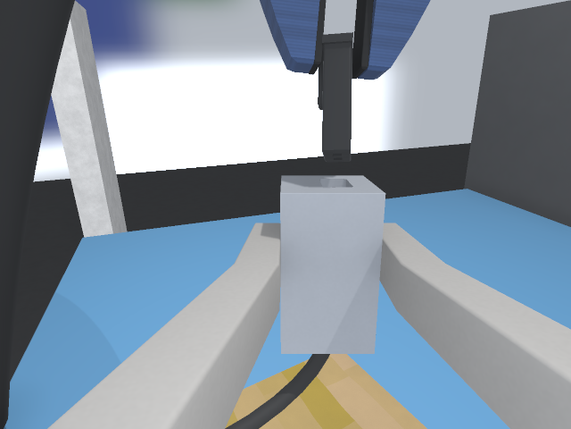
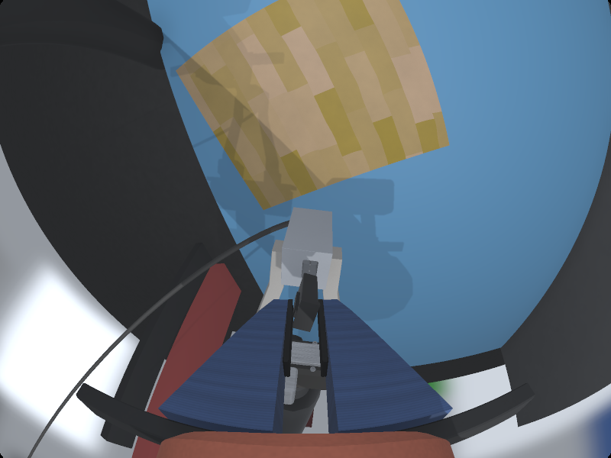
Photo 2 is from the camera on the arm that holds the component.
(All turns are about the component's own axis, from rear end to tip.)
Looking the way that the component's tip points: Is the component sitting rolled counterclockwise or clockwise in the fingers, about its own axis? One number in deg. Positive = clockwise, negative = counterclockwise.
16

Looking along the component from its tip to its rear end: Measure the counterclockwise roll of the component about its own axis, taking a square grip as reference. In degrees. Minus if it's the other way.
16

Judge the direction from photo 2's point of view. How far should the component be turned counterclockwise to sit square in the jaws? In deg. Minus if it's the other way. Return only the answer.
16

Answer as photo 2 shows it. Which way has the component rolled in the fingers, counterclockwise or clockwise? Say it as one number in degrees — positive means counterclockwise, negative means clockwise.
-16
